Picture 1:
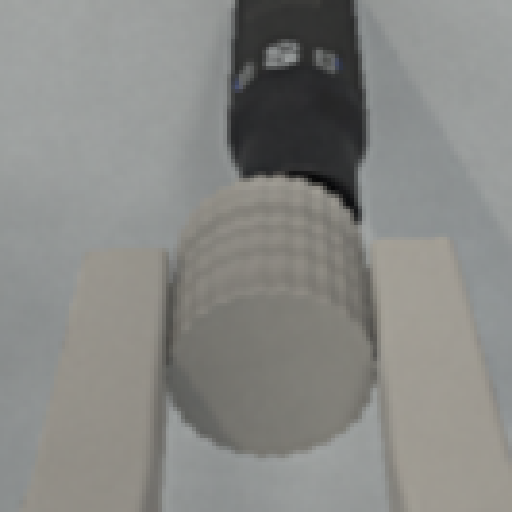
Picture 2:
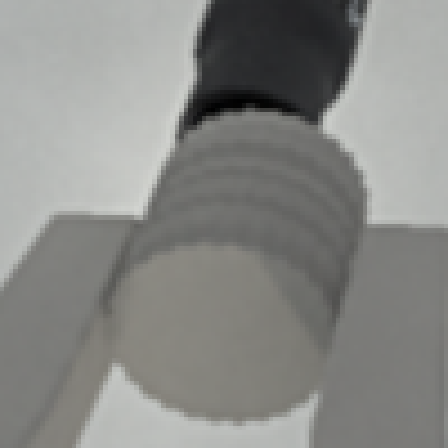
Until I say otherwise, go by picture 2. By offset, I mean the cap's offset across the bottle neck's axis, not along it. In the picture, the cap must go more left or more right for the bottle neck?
More left
